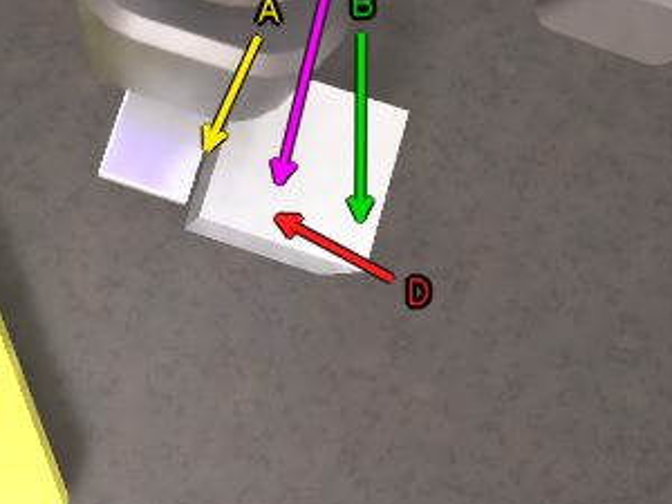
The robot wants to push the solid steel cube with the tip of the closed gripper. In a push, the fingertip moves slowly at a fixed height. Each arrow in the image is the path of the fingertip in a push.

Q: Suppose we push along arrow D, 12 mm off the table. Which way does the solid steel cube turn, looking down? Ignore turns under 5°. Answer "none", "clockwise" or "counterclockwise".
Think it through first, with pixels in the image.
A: The push goes from (390, 278) to (279, 218).
In the image, it goes mostly left.
The center of mass is at (286, 174). Projected to the push's height, it's at (279, 179).
The push's line passes below the center of mass.
Pushing left, below the center of mass, turns it clockwise.
Answer: clockwise
